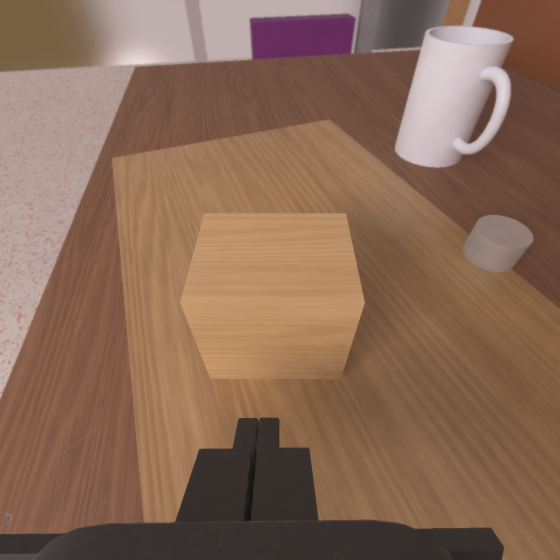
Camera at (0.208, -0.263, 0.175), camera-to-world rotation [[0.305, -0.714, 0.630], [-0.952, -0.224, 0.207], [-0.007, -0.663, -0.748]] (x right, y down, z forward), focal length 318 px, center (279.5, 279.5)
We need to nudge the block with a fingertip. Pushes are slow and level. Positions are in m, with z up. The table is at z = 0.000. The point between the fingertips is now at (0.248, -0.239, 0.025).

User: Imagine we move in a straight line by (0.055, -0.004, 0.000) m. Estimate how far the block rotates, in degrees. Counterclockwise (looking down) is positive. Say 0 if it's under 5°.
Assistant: 13

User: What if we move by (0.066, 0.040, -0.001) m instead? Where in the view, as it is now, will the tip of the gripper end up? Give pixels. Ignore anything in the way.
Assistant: (235, 297)

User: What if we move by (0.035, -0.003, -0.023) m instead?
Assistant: (287, 379)

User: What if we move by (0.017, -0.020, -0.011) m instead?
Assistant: (310, 412)

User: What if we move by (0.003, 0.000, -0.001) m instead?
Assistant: (260, 421)

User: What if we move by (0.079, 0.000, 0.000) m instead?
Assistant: (304, 294)
